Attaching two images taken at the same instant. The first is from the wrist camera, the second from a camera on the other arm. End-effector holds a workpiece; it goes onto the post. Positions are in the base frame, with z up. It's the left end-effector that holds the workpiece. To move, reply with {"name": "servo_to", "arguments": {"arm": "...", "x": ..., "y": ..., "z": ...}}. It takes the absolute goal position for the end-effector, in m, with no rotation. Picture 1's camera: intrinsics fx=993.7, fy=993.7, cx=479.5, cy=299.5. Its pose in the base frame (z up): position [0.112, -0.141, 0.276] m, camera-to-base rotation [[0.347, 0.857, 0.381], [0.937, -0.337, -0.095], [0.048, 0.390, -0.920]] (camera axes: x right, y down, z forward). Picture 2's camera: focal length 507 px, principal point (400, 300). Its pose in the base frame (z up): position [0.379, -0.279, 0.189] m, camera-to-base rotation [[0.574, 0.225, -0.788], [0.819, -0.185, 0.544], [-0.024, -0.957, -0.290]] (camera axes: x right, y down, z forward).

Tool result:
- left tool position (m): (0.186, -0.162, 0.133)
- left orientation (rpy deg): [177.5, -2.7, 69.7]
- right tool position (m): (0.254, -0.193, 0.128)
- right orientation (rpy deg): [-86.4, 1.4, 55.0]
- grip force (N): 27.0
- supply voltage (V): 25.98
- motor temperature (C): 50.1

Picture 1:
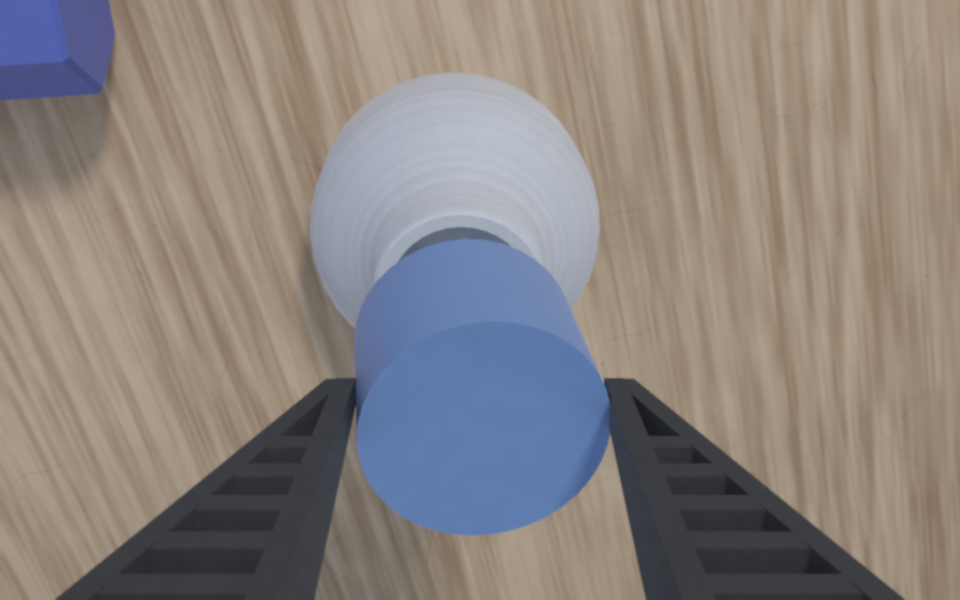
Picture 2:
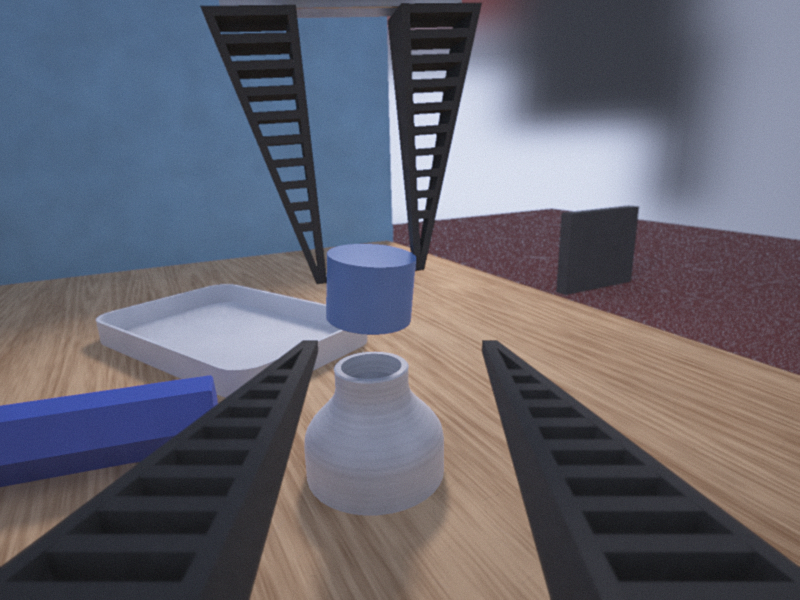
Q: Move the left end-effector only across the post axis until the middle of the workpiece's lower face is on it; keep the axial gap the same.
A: {"name": "servo_to", "arguments": {"arm": "left", "x": 0.187, "y": -0.162, "z": 0.133}}

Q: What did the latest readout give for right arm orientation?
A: [-86.4, 1.4, 55.0]

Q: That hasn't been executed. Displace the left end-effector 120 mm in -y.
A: {"name": "servo_to", "arguments": {"arm": "left", "x": 0.186, "y": -0.282, "z": 0.133}}
